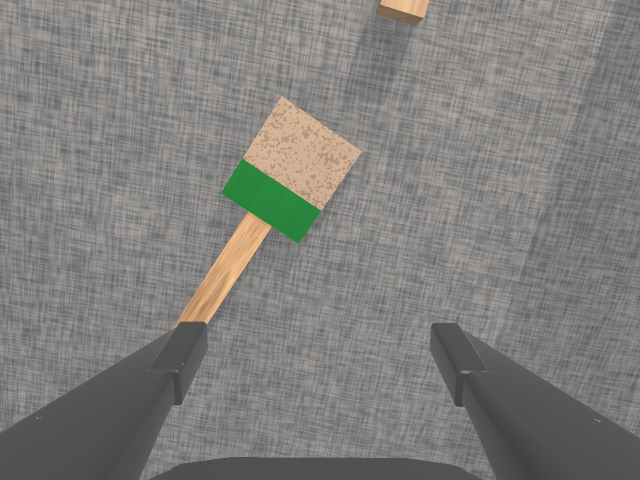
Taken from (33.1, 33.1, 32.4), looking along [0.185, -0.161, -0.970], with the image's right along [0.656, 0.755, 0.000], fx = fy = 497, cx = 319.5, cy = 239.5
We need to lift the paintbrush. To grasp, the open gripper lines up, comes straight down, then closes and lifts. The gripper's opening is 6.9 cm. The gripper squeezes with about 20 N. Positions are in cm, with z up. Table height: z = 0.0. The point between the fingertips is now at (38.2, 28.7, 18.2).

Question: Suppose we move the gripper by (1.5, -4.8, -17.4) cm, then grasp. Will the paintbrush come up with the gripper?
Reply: No
